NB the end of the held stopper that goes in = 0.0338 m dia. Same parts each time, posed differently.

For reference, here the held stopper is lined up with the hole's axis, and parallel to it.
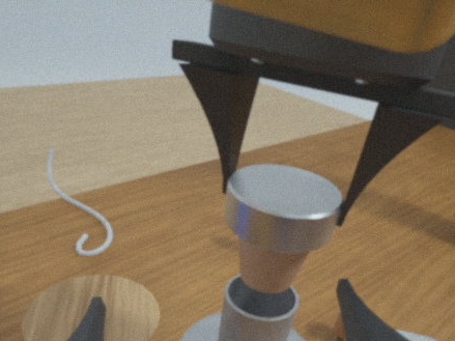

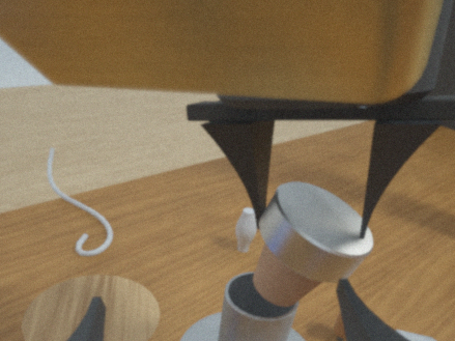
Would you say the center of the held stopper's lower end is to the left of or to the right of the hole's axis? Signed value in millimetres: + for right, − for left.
5.9
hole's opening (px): (262,294)

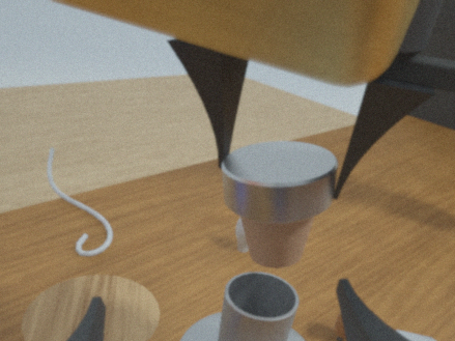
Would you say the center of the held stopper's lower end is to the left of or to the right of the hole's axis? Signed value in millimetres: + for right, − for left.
2.1
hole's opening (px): (262,294)

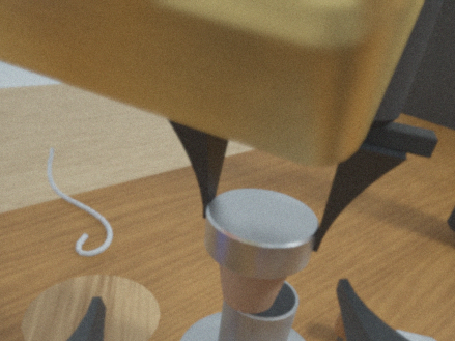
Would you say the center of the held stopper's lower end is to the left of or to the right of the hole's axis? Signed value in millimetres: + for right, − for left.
-6.7
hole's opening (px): (262,294)

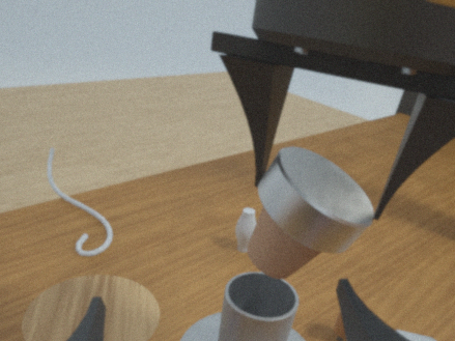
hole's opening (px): (262,294)
